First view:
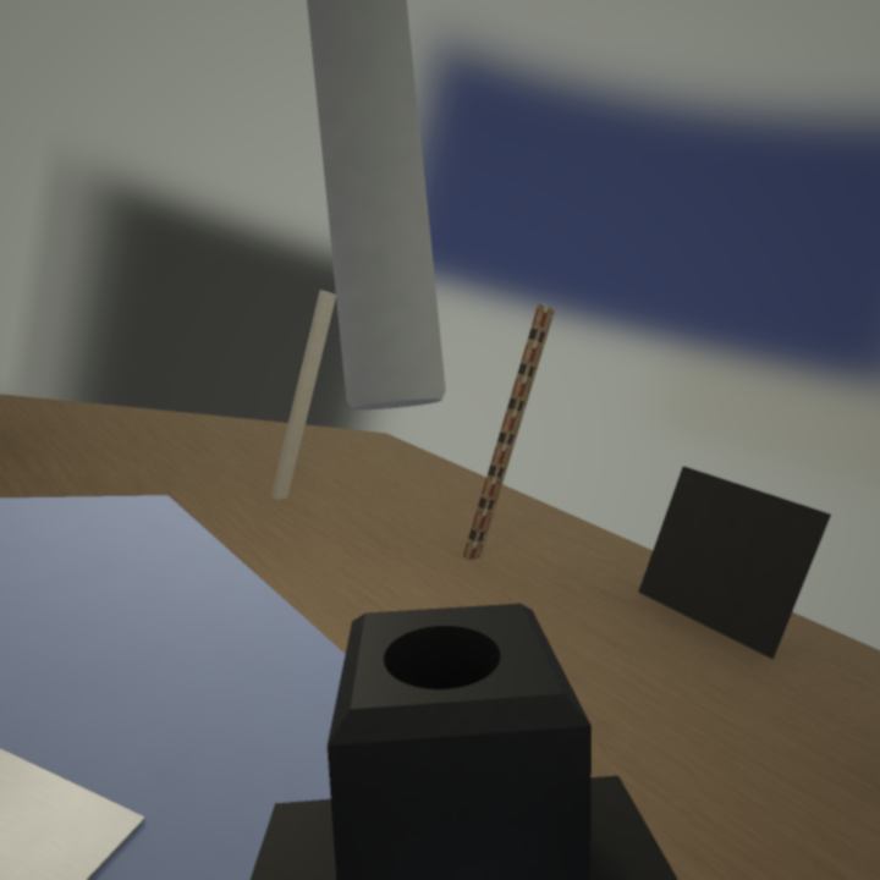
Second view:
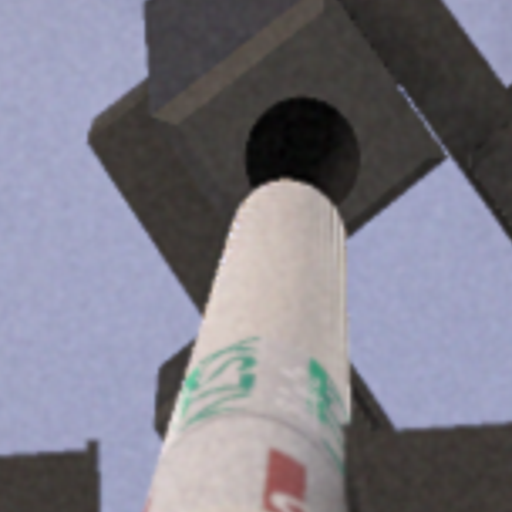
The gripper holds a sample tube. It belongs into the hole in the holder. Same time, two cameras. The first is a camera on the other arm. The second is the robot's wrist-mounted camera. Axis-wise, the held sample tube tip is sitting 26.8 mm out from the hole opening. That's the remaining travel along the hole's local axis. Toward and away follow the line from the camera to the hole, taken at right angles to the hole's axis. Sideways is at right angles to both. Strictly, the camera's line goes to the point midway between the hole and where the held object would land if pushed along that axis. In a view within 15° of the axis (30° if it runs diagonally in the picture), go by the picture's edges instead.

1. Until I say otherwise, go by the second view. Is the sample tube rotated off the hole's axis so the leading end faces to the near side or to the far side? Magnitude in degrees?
Far side, 8 degrees
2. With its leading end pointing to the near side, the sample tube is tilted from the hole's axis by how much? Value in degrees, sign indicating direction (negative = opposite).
-8
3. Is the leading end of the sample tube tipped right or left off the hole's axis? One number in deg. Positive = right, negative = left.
+5
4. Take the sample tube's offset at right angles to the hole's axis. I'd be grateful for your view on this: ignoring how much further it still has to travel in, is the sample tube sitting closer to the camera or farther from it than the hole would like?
closer
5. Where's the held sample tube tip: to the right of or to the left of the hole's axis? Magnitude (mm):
Left, 4.1 mm
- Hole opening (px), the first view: (441, 654)
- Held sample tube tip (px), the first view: (397, 404)
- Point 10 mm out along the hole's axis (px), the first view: (438, 565)
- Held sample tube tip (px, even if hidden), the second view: (288, 241)
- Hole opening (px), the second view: (302, 157)
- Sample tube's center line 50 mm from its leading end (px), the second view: (260, 442)
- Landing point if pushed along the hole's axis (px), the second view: (261, 157)
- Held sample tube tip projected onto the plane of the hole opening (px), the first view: (408, 643)
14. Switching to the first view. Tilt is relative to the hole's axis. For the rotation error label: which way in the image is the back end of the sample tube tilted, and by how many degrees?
Left, 3°
